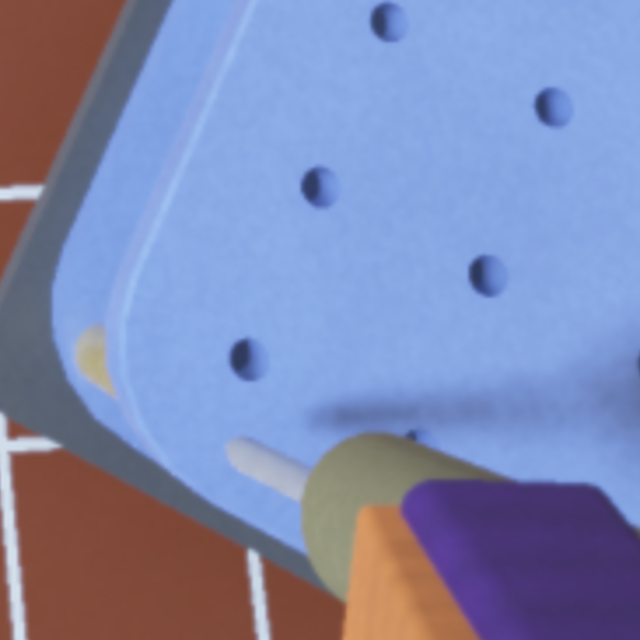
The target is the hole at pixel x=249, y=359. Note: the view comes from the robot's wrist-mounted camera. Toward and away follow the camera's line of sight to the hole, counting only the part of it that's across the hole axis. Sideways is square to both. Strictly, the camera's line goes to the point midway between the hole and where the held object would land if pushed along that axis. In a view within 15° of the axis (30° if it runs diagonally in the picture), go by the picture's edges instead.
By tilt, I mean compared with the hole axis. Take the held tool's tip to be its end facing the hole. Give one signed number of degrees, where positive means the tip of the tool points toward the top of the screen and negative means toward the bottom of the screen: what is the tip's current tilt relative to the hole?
-2
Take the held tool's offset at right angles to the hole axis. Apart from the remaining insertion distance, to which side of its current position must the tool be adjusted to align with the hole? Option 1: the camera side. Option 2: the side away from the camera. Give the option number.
2
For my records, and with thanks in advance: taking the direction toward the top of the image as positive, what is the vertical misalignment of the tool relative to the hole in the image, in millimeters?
-6.0 mm
